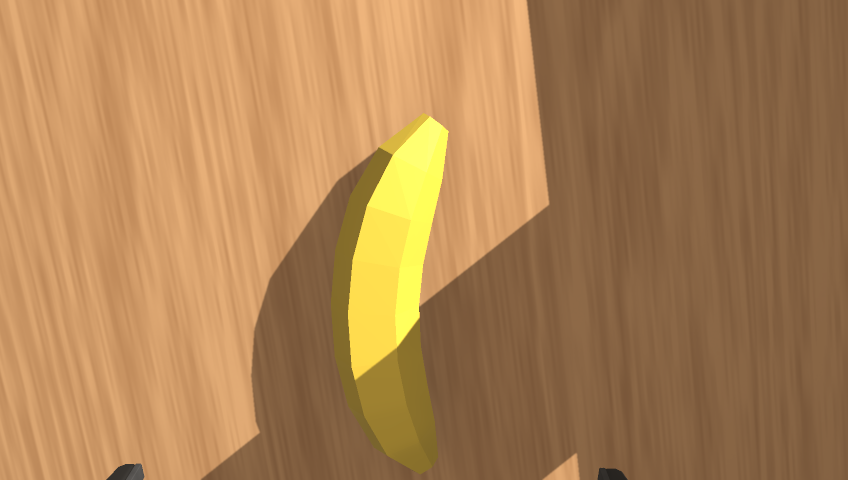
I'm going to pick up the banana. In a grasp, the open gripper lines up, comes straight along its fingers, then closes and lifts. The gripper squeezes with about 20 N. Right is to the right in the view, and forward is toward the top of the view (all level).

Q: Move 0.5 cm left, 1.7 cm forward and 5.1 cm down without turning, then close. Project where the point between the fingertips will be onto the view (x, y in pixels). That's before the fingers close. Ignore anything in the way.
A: (369, 334)

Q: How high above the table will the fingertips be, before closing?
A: 3.0 cm

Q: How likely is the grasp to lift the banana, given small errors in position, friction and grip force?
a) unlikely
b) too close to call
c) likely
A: a

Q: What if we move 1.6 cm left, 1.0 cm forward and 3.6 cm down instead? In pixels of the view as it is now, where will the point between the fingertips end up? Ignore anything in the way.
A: (326, 374)

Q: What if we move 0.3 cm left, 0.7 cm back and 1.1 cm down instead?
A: (365, 473)

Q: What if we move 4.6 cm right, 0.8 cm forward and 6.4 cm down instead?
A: (522, 347)

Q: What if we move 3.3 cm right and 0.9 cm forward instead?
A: (516, 435)

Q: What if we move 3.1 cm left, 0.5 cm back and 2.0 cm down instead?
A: (260, 448)
